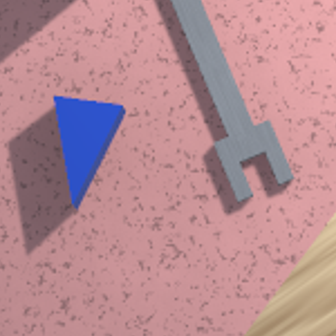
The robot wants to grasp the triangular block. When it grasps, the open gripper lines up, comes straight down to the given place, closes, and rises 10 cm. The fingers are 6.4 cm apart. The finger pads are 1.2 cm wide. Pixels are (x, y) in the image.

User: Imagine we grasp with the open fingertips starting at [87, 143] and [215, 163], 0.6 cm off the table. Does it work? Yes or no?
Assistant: No
